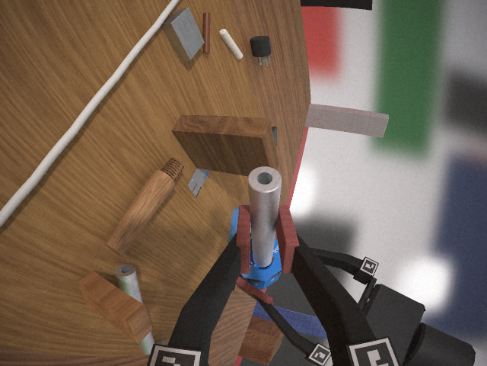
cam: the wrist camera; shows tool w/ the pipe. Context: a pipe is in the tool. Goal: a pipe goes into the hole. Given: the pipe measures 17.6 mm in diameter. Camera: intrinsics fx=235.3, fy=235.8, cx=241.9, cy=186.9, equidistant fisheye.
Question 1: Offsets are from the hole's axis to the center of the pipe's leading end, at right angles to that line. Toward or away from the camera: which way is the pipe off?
Toward the camera

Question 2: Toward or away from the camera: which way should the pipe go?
Away from the camera

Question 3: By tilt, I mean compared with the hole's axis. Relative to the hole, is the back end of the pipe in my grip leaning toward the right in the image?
No

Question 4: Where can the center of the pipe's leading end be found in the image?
(262, 258)

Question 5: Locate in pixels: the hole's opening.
(261, 259)

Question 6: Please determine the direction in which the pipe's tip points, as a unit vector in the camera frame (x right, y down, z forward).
[0.06, 0.62, 0.78]

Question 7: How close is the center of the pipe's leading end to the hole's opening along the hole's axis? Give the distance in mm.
Hard to tell from this far: probably 9 to 34 mm. A closer look would help.

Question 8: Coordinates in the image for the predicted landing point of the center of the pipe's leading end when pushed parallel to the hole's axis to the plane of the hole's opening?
(261, 264)

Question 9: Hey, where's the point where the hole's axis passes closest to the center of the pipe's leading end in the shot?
(262, 253)
